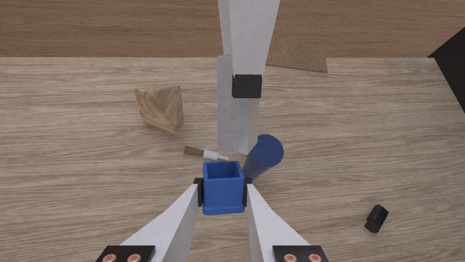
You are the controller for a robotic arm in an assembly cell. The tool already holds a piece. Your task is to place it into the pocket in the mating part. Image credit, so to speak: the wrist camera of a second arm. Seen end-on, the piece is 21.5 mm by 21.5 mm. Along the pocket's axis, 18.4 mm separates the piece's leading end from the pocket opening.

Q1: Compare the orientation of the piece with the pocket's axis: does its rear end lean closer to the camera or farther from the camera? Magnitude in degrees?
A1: closer, 1 degree
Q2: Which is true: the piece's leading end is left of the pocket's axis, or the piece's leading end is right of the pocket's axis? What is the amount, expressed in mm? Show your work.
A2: Tip at (238, 145), pocket at (222, 170)
Gap along the axis ≈ 18.4 mm
Pushed straight in, it lands at (237, 169)
Its miss has a component of 14.8 px right
Scale that way ≈ 1.38 px/mm
Offset = 14.8 / 1.38 = 10.7 mm
=> right, 10.7 mm
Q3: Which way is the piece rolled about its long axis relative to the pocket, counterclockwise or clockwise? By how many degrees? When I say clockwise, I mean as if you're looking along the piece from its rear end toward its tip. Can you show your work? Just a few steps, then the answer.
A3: Across its tip, its midline runs from (224, 143) to (252, 148)
Matched to the pocket, that would run from (223, 146) to (253, 145)
So it's rolled about 31° clockwise
=> clockwise, 31 degrees
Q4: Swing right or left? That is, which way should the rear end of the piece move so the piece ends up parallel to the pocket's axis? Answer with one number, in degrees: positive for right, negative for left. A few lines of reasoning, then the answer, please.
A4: Tip at (238, 145)
30 mm back along its center line: (239, 104)
If it were straight, that would be at (239, 104)
The difference has a component of 0.6 px left
At about 1.51 px/mm, that's 0.6 / 1.51 = 0.4 mm
Its rear end leans asin(0.4 / 30) = 1° that way, so its tip points right
=> 1
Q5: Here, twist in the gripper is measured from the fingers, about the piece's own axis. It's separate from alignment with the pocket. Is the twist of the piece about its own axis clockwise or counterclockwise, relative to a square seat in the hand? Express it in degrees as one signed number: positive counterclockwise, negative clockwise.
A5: -31
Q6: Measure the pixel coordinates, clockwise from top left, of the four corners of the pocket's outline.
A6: (206, 163), (235, 162), (240, 177), (208, 179)
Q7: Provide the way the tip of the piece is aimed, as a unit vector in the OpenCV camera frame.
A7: [-0.01, 0.93, 0.37]
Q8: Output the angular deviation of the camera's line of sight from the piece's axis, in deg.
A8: 65 degrees
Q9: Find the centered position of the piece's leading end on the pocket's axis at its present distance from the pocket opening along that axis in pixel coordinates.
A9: (222, 146)
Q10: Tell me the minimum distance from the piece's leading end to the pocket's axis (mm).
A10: 10.9 mm
